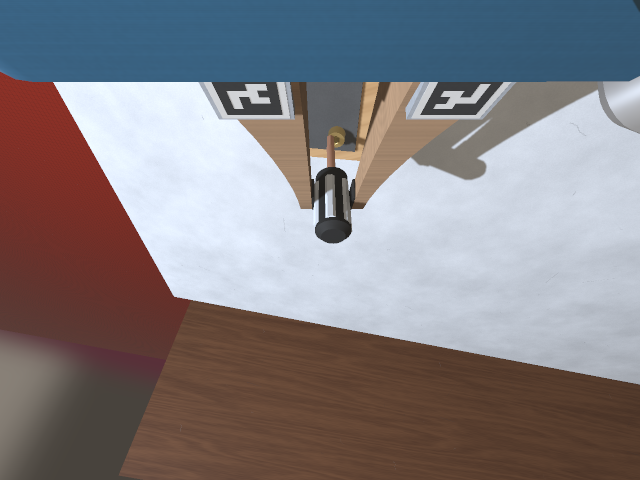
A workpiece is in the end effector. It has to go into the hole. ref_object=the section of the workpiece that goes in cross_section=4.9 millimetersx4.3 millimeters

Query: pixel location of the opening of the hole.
[335, 140]
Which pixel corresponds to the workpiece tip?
[330, 137]
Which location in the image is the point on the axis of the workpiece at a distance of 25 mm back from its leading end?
[331, 163]
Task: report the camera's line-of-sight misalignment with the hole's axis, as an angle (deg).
36.0
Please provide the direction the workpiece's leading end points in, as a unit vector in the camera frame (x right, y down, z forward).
[0.01, -0.81, 0.59]
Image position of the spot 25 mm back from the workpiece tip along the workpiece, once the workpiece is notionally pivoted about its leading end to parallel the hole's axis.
[325, 163]
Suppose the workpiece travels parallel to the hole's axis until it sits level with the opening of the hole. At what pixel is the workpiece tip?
[330, 137]
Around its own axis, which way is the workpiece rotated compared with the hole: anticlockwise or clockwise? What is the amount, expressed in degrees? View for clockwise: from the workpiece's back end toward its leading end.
Can't tell exactly from this view: somewhere between 3.0° clockwise and 34.0° anticlockwise. I'd look again from closer, or from another side.
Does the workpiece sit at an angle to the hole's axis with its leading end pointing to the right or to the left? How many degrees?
7.7° left
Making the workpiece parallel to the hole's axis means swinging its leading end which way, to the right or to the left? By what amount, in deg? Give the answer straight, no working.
7.7° right
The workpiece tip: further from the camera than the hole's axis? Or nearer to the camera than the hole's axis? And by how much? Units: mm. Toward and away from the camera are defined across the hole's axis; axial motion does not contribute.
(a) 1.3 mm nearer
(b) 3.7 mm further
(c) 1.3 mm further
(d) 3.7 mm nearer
a
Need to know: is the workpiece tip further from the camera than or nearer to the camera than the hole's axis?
Nearer
